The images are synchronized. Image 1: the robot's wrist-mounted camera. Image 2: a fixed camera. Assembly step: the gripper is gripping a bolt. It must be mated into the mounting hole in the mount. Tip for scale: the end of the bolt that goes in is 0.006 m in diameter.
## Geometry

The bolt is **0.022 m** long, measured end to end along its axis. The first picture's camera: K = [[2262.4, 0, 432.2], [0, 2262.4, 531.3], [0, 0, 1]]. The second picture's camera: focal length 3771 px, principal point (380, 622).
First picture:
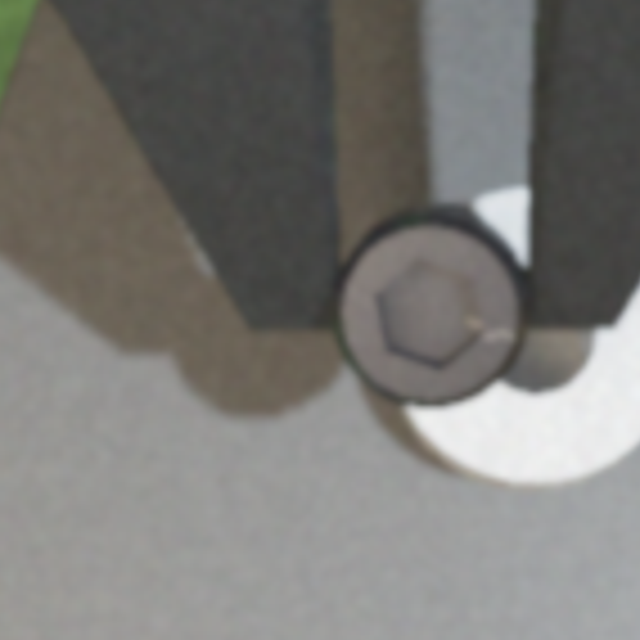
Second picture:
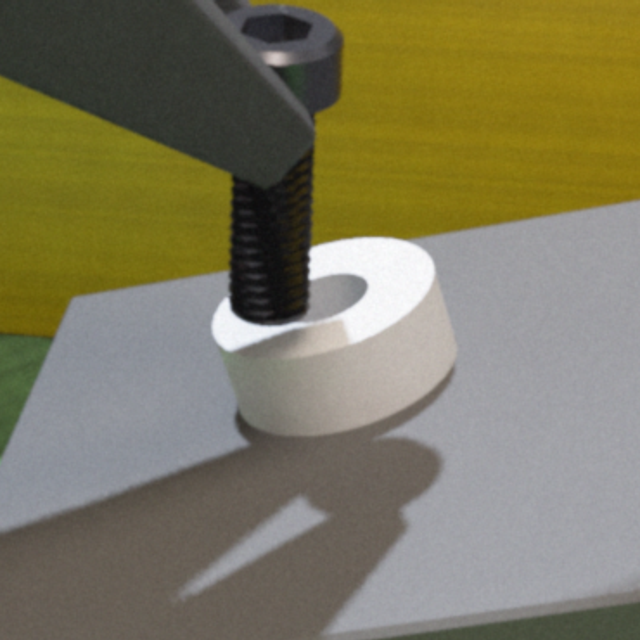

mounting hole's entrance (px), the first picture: (535, 334)
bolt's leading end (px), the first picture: (450, 255)
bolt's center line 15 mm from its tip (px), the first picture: (436, 293)
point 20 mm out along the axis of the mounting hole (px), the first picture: (554, 273)
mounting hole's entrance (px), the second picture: (322, 297)
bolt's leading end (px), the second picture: (268, 309)
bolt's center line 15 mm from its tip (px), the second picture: (274, 118)
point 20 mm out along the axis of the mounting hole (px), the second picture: (244, 55)
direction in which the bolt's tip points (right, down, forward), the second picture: [-0.04, 0.84, 0.54]
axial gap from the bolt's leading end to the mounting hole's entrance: 0.003 m
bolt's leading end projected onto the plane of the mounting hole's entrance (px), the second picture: (280, 343)
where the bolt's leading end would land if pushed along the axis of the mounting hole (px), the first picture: (449, 264)

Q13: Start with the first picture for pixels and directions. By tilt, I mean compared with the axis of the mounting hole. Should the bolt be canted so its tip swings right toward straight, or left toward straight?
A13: Left

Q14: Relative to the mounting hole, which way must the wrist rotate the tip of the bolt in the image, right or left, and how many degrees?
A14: Left, 2.9 degrees

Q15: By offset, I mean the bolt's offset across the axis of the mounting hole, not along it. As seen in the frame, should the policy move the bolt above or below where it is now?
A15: Below

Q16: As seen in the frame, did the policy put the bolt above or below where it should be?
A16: Above

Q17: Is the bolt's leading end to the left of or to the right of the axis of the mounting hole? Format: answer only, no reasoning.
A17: left

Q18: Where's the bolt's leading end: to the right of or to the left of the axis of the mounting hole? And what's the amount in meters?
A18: 0.005 m left

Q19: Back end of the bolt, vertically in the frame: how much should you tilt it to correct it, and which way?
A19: 17.6°, up

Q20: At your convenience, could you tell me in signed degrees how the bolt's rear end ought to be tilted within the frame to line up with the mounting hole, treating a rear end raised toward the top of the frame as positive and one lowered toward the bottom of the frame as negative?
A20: +17.6°
